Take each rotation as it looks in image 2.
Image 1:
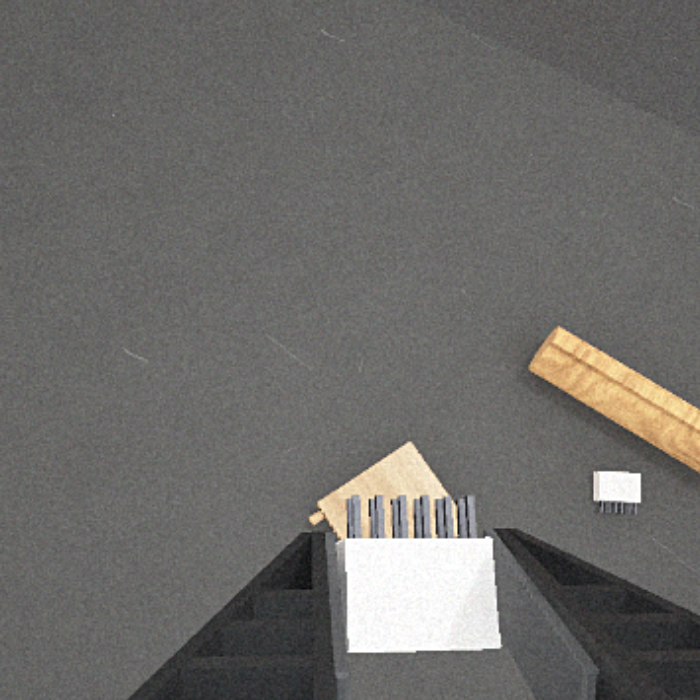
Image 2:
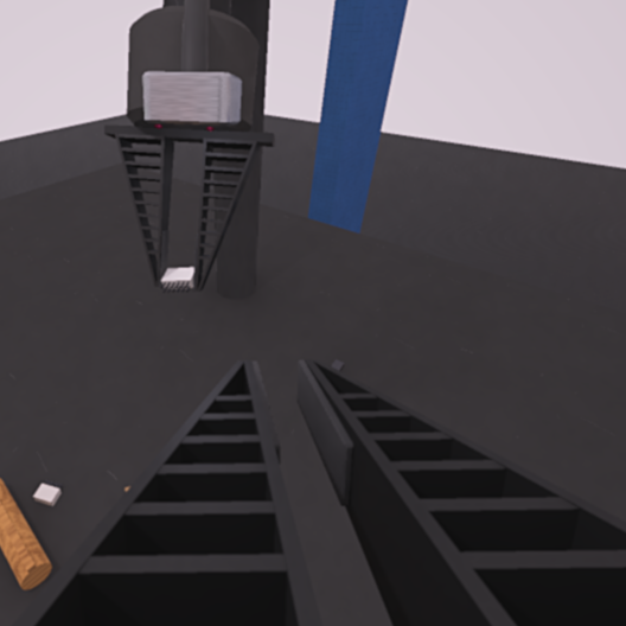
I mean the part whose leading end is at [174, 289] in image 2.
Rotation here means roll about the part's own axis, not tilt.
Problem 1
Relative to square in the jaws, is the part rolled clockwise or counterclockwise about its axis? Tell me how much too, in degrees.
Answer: 10° counterclockwise
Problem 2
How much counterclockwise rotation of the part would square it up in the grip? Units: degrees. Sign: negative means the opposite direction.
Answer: -10
